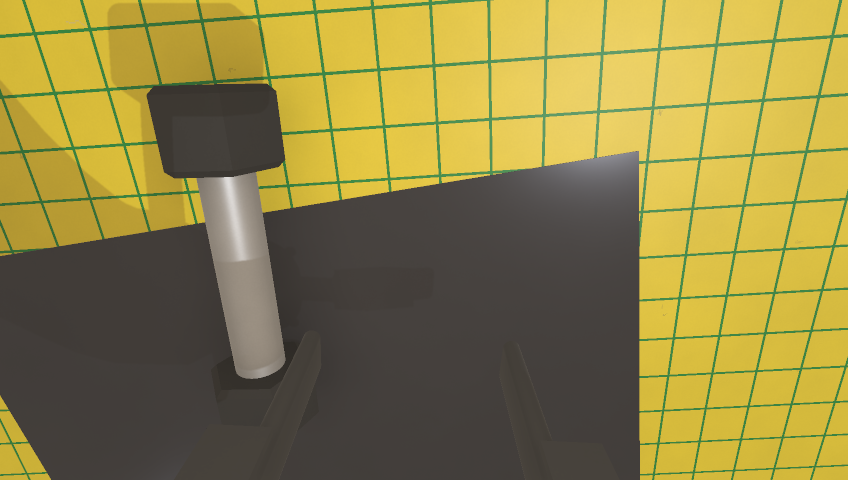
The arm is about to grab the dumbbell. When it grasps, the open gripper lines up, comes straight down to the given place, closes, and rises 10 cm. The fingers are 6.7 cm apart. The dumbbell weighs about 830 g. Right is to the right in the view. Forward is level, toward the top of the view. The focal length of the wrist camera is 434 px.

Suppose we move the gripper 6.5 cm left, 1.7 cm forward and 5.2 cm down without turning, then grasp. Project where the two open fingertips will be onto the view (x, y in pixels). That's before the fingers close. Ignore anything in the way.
(206, 254) and (348, 262)

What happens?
It's held firmly, and lifts cleanly.

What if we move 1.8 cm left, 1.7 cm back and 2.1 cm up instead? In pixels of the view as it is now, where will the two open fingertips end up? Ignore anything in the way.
(258, 425) and (454, 435)

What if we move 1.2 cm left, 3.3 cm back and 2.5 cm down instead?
(313, 380) and (460, 388)
